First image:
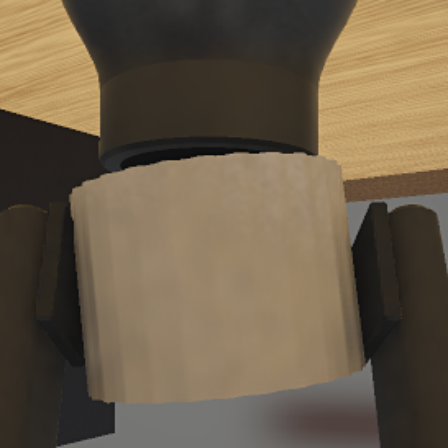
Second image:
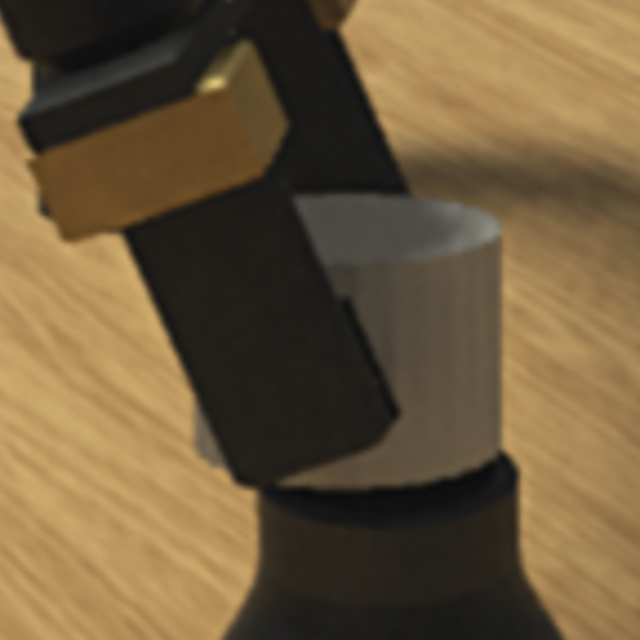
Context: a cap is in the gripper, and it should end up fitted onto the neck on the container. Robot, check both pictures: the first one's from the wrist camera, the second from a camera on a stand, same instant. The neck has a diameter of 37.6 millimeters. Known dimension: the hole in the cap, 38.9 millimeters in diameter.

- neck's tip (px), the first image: [209, 168]
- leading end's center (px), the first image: [206, 186]
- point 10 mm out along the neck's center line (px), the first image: [209, 225]
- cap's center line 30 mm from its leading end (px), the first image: [225, 368]
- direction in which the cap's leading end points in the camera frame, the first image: [-0.11, -0.99, 0.07]
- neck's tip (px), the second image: [387, 470]
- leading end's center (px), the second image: [348, 443]
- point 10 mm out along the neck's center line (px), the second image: [386, 404]
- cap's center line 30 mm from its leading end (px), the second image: [347, 237]
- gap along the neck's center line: 4.1 mm
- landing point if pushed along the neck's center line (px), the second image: [348, 470]
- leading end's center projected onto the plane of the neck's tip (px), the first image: [206, 161]
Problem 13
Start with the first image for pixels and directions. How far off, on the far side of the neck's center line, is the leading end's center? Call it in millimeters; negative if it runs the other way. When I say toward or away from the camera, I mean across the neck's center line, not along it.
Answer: -5.5
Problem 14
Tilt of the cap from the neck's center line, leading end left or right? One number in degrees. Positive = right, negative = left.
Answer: -6
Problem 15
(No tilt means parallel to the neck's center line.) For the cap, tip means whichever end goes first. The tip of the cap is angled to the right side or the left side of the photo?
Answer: It is angled to the left side.
